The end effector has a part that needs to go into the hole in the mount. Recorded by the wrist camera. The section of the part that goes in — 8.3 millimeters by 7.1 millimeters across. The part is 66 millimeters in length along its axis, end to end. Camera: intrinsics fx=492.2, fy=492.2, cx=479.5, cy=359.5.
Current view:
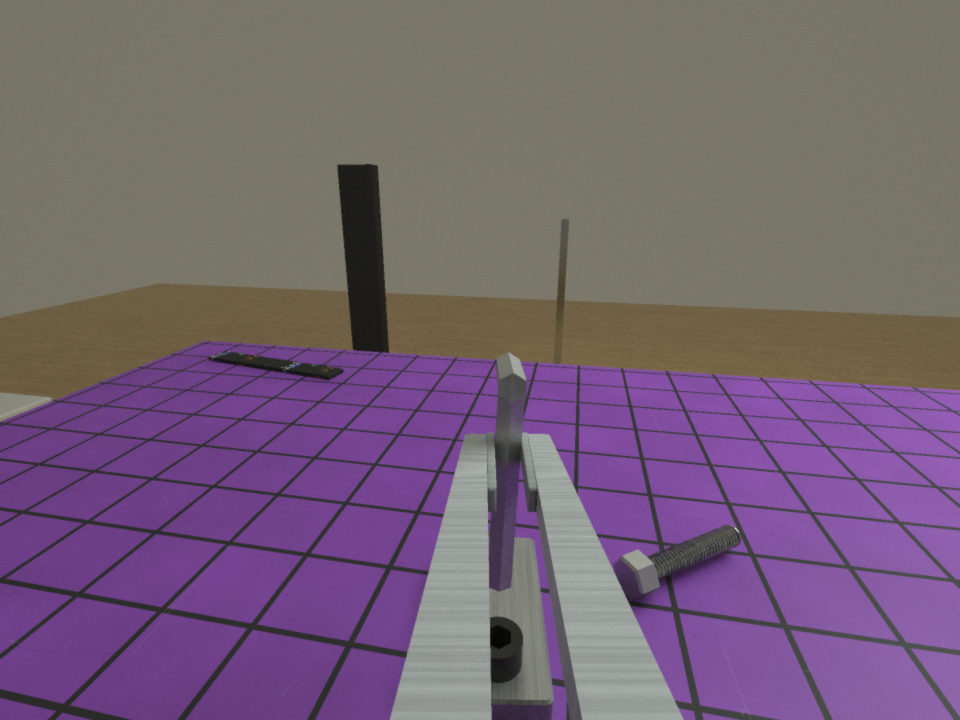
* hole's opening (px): (498, 636)
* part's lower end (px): (498, 583)
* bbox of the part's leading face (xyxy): [488, 576, 509, 591]
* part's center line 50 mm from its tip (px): (509, 426)
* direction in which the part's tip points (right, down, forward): [-0.05, 0.97, 0.23]

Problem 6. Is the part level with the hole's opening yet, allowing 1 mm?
no
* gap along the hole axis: 21.4 mm
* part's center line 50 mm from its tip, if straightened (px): (501, 433)
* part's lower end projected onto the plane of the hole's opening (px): (497, 638)

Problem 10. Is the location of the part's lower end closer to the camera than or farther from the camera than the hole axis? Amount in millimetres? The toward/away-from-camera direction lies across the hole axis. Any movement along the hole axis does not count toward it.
closer, 0.6 mm

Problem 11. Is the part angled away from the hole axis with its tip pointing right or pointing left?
left

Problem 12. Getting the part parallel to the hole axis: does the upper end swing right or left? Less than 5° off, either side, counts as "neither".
neither

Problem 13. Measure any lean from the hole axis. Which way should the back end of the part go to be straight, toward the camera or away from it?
Toward the camera, by 6°.
